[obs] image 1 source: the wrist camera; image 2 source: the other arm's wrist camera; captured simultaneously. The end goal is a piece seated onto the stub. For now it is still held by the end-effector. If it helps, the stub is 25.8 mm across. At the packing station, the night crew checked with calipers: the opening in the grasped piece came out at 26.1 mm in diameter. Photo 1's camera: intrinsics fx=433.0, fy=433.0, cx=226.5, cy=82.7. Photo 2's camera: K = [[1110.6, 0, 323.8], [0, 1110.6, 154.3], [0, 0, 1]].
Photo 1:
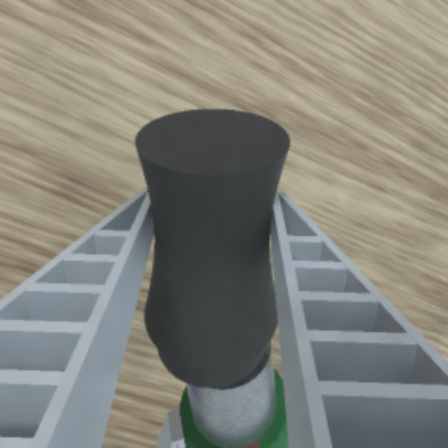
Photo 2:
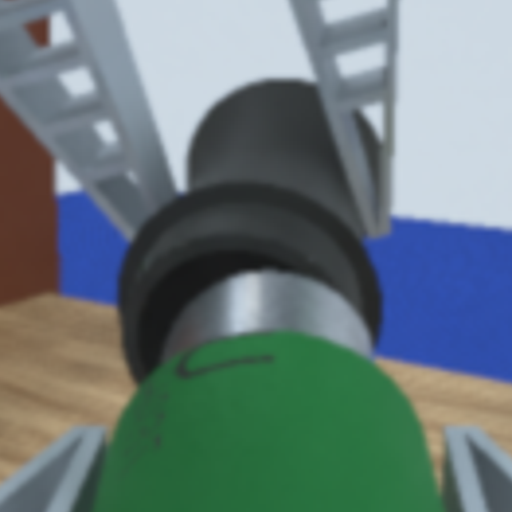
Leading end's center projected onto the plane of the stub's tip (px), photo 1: (213, 351)
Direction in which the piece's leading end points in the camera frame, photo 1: [-0.02, 0.95, 0.30]
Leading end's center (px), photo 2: (238, 343)
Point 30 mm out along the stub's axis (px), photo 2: (268, 270)
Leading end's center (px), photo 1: (211, 336)
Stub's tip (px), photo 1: (226, 345)
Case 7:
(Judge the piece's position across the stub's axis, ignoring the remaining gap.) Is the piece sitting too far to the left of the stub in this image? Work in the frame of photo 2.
Yes
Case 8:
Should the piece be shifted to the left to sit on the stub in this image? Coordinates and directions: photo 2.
No
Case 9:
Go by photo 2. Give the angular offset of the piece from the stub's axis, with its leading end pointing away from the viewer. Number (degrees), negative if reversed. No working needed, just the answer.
1.9
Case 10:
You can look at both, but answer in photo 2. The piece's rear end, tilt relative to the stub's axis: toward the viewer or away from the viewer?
Toward
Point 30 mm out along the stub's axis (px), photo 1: (214, 259)
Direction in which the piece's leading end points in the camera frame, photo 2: [-0.07, 0.33, -0.94]
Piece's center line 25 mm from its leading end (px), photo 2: (262, 260)
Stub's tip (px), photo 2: (268, 369)
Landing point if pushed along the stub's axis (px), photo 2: (237, 365)
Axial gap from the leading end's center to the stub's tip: 6 mm
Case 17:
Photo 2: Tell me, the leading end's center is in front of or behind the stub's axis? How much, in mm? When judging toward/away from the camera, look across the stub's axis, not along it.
0 mm
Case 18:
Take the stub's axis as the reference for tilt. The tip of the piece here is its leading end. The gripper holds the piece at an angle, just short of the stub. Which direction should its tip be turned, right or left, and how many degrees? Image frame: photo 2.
Right, 6.6 degrees
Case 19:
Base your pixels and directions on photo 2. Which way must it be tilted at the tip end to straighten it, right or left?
right
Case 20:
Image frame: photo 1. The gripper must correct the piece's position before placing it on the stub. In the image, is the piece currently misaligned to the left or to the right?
To the left
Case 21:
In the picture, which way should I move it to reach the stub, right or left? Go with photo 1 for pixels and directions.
right
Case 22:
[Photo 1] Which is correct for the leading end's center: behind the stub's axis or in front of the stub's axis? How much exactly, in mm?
1 mm in front
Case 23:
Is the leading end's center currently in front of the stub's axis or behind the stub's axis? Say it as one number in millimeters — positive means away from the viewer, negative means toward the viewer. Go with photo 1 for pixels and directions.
-1
